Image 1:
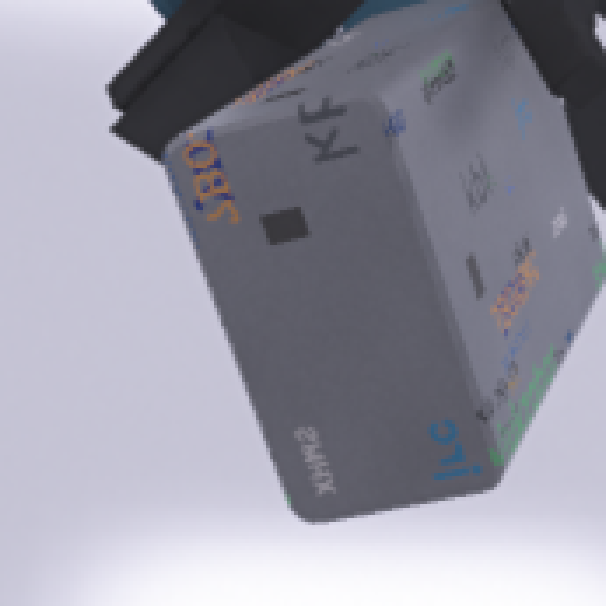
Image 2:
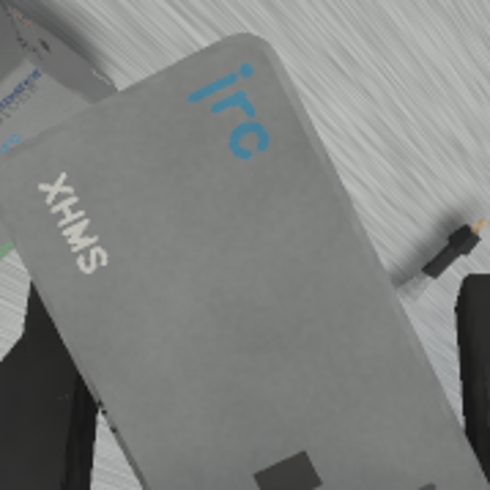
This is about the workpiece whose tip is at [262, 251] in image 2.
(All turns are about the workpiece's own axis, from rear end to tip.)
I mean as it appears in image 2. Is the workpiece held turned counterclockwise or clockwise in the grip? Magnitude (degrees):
27° counterclockwise
